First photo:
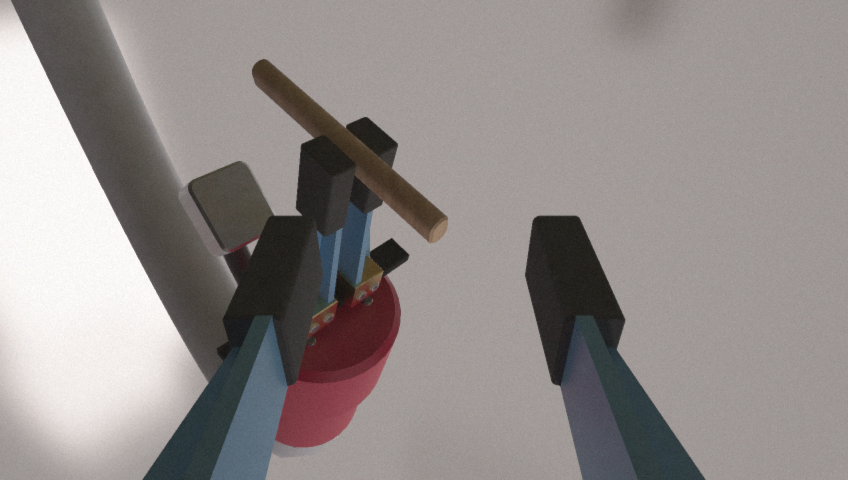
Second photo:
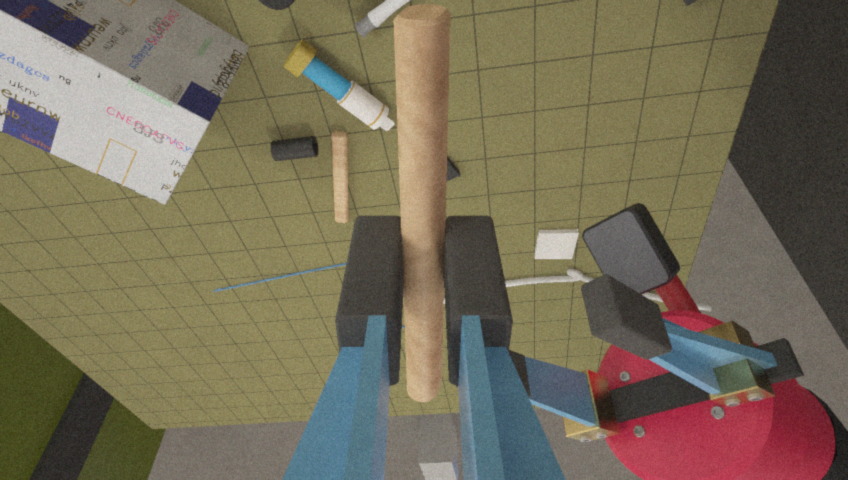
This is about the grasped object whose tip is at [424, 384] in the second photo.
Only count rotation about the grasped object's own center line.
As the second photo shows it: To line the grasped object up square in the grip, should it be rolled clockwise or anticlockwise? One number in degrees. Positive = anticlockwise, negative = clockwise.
14
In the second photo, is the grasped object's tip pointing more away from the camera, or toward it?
Away
